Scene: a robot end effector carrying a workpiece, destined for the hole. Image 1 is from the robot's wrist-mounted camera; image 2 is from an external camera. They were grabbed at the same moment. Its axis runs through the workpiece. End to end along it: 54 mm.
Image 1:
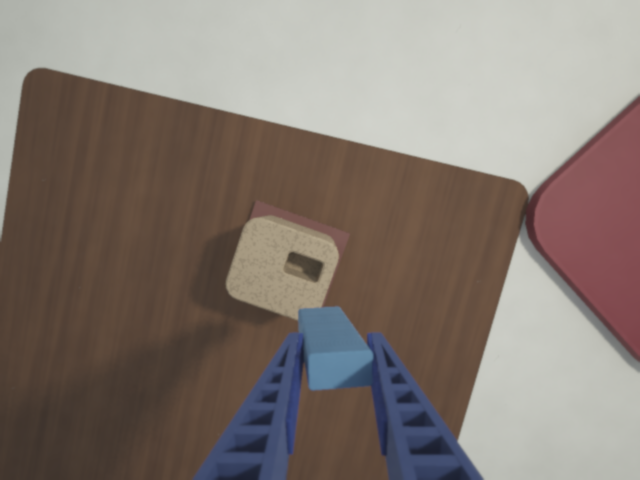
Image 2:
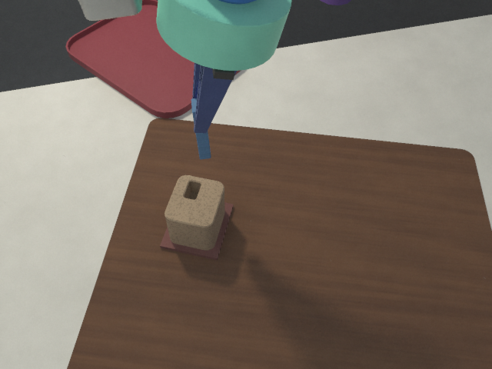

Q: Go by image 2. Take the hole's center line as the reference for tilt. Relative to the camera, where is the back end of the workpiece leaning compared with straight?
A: Away from the camera

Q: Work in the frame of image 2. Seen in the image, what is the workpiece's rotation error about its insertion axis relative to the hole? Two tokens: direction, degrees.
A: anticlockwise 21

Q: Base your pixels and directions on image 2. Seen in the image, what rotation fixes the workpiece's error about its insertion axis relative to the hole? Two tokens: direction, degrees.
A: clockwise 21

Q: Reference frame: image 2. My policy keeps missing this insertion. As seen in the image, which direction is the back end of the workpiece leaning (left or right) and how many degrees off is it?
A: Left, 3 degrees

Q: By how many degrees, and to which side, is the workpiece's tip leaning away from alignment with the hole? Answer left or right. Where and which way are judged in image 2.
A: 3 degrees, right

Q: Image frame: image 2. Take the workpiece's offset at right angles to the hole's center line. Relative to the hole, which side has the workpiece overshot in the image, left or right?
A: Right

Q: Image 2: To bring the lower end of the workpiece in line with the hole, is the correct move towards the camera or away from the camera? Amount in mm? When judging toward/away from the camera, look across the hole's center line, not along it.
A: 9 mm towards

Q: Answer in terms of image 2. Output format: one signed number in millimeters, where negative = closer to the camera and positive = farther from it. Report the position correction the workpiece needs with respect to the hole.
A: -9
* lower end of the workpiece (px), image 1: (319, 319)
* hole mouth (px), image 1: (303, 267)
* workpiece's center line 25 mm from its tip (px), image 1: (327, 337)
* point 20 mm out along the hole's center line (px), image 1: (301, 274)
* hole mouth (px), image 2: (192, 189)
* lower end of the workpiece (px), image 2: (204, 152)
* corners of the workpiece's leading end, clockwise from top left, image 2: (198, 146), (209, 144), (211, 158), (199, 159)
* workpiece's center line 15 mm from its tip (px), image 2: (203, 139)
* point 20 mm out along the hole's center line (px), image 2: (191, 177)
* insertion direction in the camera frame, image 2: [-0.03, 0.59, 0.81]
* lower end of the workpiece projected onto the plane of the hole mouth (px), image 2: (206, 181)
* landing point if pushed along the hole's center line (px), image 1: (319, 293)

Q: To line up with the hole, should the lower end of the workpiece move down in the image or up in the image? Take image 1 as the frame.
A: up

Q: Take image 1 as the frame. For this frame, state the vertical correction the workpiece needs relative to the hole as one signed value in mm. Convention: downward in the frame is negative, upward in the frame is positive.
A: +14 mm
